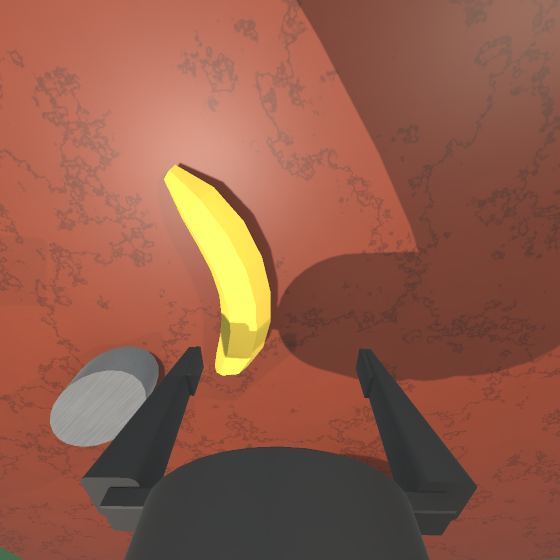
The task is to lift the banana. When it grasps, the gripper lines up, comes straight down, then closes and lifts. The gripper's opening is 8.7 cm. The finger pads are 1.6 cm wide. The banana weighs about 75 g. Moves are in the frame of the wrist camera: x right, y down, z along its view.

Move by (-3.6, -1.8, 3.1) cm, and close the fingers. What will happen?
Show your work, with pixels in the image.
Open fingertips: (161, 317) and (290, 319)
Their height above the table: 1.1 cm
Way in: clear.
The fingers overlap it by 1.7 cm from their tips.
Width at the pads: 3.5 cm
Once gripped, the pads press on it about 10° from head-on.
Weight: about 75 g
Center of mass: (233, 293), 2.1 cm horizontally from the middle of where it's gripped
The pads can hold that.
Answer: It's held firmly, and lifts cleanly.
